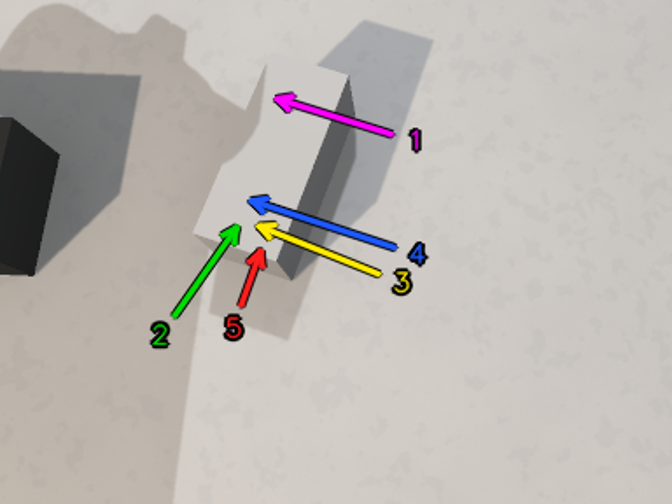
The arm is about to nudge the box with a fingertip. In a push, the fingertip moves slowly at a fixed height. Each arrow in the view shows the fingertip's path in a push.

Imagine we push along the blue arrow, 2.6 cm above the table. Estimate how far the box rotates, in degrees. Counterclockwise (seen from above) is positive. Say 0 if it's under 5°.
-41
